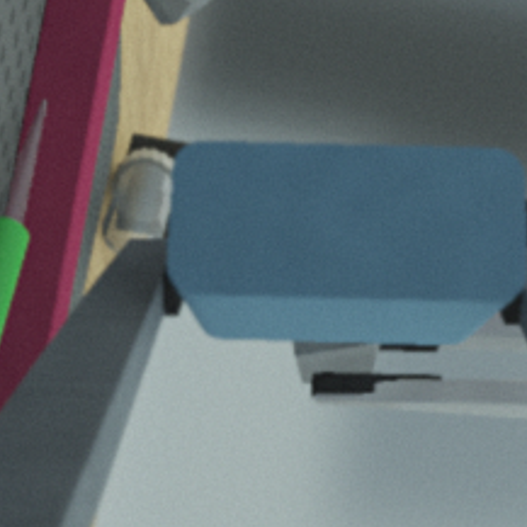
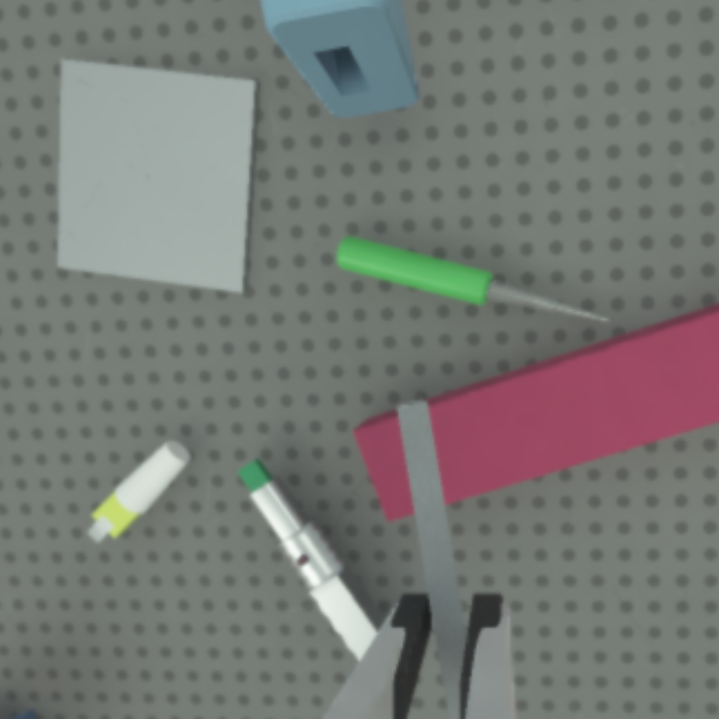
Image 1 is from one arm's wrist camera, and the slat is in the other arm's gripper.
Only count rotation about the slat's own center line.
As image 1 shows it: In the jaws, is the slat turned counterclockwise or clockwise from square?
counterclockwise
